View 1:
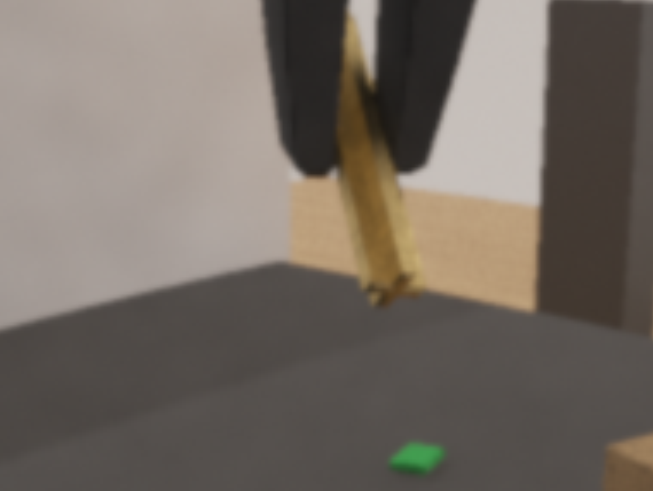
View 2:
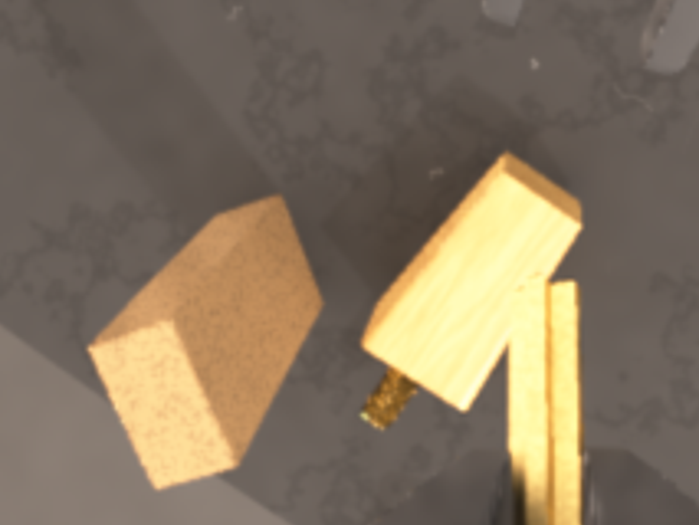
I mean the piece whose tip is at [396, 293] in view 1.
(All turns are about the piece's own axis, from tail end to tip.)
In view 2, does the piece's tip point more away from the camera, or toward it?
away
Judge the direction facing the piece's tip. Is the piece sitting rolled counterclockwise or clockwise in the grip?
clockwise
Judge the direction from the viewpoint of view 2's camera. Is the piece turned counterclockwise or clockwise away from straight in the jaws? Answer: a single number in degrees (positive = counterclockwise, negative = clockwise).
17
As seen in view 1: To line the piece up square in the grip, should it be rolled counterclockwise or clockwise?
counterclockwise
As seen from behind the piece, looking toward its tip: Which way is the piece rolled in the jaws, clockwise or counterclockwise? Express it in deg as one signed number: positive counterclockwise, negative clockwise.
17
